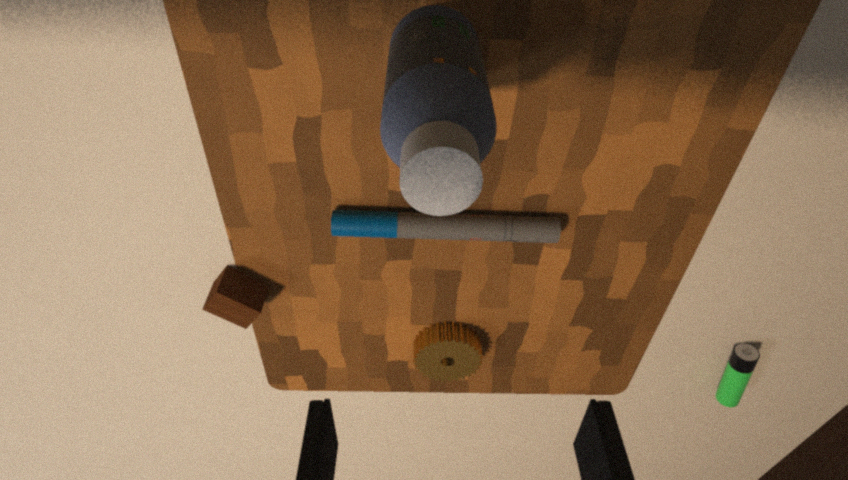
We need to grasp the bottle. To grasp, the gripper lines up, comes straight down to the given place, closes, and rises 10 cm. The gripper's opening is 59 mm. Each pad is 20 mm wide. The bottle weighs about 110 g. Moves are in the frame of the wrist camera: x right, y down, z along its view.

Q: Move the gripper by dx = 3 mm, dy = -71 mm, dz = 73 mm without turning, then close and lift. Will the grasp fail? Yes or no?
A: No

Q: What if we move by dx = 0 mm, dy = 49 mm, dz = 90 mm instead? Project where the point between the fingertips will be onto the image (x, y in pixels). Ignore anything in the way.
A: [443, 464]
